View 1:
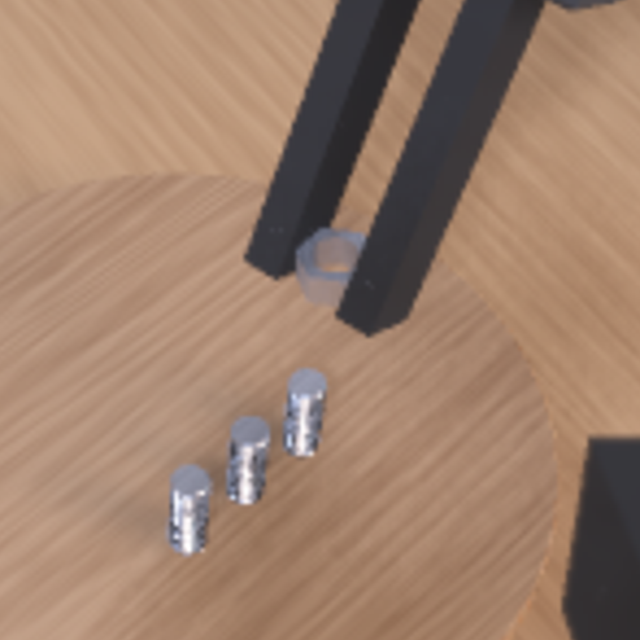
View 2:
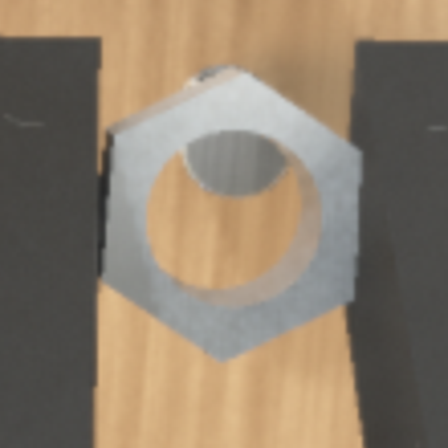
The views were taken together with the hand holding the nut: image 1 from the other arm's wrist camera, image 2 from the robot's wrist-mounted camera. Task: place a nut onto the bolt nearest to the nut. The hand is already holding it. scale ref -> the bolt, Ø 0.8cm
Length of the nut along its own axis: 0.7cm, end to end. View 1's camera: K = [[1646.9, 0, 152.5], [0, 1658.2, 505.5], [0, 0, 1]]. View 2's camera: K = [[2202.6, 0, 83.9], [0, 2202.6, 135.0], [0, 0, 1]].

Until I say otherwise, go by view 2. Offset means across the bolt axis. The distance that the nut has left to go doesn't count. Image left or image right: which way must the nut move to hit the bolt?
Image right
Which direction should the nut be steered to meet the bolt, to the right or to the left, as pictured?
It should be steered to the right.
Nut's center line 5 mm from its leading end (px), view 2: (229, 214)
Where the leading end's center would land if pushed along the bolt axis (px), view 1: (319, 389)
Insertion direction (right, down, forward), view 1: [-0.01, 0.58, 0.81]
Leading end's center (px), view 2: (217, 205)
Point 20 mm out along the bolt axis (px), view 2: (256, 177)
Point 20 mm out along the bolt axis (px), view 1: (317, 314)
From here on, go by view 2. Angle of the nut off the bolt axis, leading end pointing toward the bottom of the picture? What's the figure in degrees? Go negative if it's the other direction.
2
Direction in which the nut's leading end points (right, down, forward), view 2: [-0.06, -0.07, 1.00]
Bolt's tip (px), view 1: (308, 382)
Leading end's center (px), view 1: (335, 281)
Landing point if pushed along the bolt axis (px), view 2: (197, 146)
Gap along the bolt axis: 31 mm
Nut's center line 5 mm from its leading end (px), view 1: (335, 262)
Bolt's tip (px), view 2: (238, 142)
